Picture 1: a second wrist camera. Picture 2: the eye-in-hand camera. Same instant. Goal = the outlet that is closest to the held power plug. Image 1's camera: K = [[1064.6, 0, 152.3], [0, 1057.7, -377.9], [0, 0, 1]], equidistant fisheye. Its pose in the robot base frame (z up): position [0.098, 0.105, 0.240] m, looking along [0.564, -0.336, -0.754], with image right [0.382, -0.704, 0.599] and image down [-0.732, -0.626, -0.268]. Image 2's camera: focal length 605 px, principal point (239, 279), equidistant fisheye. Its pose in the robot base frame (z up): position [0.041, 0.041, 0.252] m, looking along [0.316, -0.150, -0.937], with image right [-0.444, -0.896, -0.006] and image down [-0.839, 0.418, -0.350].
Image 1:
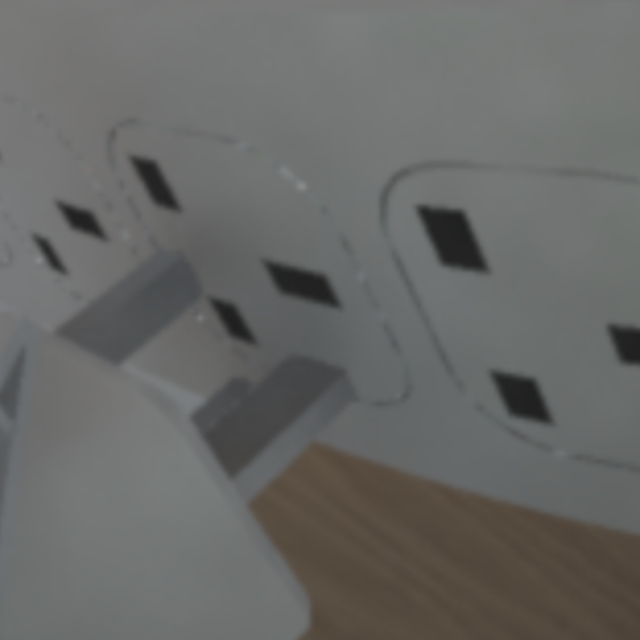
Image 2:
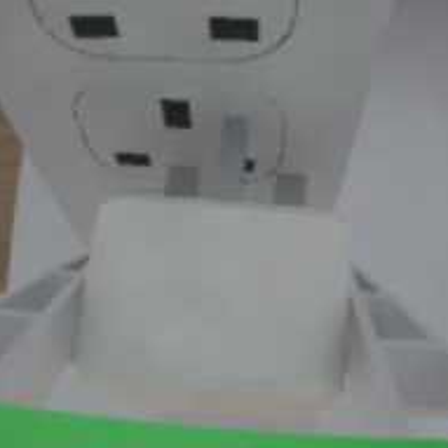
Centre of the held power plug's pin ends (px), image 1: (278, 355)
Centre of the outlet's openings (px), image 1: (251, 271)
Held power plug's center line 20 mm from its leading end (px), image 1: (147, 471)
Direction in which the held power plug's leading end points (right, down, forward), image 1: [0.71, -0.30, 0.64]
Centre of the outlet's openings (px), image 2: (180, 136)
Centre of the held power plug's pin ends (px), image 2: (237, 149)
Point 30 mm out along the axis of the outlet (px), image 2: (159, 280)
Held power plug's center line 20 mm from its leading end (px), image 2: (226, 245)
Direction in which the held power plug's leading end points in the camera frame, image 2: [0.10, -0.94, 0.33]
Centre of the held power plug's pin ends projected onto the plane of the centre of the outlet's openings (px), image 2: (238, 139)
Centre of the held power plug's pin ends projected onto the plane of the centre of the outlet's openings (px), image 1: (291, 341)
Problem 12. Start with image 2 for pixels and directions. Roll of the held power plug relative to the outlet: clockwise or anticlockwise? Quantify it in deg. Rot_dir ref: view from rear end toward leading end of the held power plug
0 degrees
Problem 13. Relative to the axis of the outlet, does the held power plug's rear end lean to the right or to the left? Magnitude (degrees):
1 degree left
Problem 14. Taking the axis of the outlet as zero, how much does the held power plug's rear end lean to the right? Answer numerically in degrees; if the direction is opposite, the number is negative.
-1
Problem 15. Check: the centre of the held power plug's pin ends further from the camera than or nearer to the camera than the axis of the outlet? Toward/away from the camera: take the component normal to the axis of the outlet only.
Nearer
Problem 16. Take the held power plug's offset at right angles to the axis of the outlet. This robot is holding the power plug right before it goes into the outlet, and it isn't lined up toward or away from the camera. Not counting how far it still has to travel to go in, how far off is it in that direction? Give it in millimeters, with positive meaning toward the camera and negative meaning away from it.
+1.5 mm
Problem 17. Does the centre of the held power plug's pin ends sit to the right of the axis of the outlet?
Yes
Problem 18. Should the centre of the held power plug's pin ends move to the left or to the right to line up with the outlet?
Left
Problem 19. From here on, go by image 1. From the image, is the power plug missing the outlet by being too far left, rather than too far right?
No
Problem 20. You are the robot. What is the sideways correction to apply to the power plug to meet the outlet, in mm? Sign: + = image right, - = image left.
-8.8 mm
